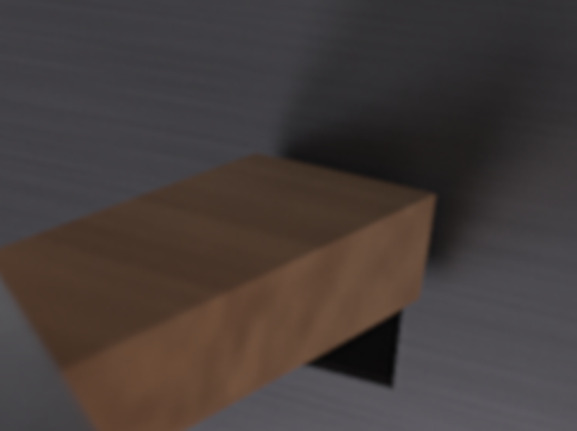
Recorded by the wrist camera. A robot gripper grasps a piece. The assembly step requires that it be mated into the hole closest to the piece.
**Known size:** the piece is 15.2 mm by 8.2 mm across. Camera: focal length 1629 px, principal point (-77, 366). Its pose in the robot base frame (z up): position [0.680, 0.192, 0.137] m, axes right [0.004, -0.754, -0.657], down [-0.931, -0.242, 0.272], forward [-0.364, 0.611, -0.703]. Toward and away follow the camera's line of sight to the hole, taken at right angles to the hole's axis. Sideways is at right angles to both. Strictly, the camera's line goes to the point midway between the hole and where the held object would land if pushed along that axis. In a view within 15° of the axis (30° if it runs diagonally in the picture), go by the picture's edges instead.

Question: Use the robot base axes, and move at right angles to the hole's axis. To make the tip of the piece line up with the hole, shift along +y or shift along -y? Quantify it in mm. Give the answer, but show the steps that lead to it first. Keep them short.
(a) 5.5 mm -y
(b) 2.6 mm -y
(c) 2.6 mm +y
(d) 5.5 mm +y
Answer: Move down in the image ≈ 5.5 mm, along [-0.82, -0.57, 0.00]
Move farther from the camera ≈ 7.0 mm, along [-0.57, 0.82, 0.00]
y: 5.5 × -0.57 + 7.0 × 0.82 = 2.6 mm
=> c

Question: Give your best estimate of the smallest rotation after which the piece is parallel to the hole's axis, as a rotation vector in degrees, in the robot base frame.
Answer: [1, 1, 0]

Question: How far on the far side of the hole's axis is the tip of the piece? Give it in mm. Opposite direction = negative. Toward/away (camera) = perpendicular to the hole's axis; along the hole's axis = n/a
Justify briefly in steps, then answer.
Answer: Tip at (339, 221), hole at (308, 313)
Gap along the axis ≈ 1.2 mm
Pushed straight in, it lands at (347, 218)
Its miss has a component of 77.1 px closer to the camera
Scale that way ≈ 11.06 px/mm
Offset = 77.1 / 11.06 = 7.0 mm
=> -7.0

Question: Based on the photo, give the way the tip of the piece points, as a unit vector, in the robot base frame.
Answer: [0.02, -0.01, -1.00]

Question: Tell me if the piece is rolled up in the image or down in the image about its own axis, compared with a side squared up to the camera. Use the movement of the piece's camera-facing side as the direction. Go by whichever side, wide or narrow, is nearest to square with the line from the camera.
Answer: Down

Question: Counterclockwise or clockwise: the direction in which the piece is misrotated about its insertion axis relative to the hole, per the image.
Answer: clockwise

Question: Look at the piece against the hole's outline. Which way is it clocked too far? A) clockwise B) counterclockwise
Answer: A

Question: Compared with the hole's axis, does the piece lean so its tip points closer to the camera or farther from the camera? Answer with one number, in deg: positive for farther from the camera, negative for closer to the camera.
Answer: -1

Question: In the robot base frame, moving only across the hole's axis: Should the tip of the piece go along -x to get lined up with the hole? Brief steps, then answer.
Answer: Move down in the image ≈ 5.5 mm, along [-0.82, -0.57, 0.00]
Move farther from the camera ≈ 7.0 mm, along [-0.57, 0.82, 0.00]
x: 5.5 × -0.82 + 7.0 × -0.57 = -8.5 mm
=> Yes
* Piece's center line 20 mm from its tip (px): (198, 286)
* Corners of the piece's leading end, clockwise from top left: (266, 161), (429, 199), (416, 285), (257, 242)
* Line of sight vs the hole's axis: 33°
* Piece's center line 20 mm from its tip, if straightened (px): (201, 282)
